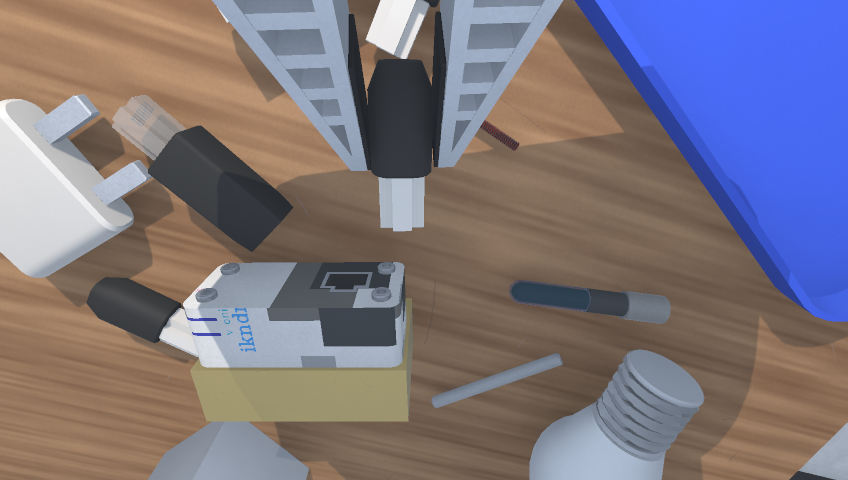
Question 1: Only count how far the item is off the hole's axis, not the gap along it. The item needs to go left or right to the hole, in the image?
Left

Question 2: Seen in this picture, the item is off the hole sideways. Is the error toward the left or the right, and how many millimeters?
Toward the right, 17 mm

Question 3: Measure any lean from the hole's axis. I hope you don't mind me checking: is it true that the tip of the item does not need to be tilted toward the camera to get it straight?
No

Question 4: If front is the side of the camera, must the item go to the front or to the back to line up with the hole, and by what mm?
To the back, 6 mm.

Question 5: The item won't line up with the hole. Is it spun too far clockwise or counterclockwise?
It's spun 4° too far counterclockwise.

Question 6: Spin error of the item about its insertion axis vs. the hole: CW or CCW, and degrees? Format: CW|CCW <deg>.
CCW 4

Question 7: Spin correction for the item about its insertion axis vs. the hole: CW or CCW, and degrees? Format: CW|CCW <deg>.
CW 4
